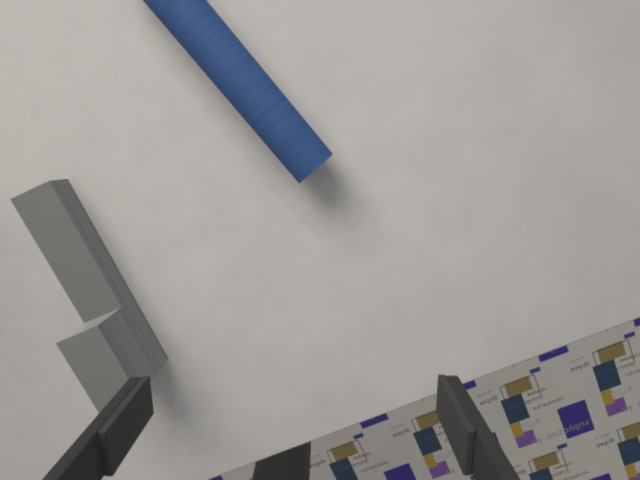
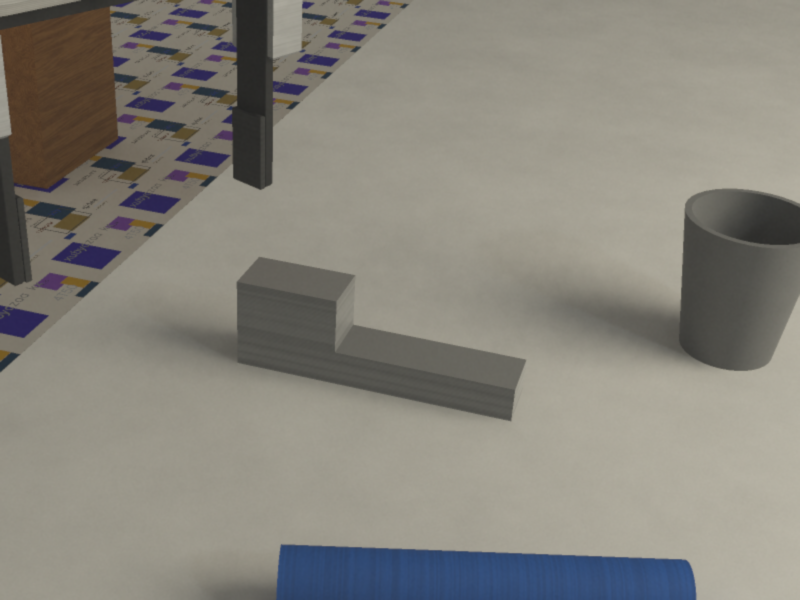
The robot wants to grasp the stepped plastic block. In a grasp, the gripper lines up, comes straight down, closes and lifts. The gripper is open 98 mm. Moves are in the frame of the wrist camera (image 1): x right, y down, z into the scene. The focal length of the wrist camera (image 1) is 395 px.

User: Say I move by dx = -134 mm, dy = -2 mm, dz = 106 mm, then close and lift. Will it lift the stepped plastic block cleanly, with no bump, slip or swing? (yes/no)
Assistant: yes

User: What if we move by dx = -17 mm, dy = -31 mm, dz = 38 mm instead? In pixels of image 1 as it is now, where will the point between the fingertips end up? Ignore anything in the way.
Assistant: [262, 290]

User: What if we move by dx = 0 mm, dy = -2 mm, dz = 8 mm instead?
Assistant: [295, 380]

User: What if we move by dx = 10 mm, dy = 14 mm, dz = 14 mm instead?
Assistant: [323, 415]

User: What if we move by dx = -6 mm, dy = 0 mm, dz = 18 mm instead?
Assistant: [282, 375]

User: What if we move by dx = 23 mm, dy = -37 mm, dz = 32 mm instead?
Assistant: [352, 276]

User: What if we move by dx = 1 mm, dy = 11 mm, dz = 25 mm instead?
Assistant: [299, 396]

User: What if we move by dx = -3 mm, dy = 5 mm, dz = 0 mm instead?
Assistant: [285, 407]
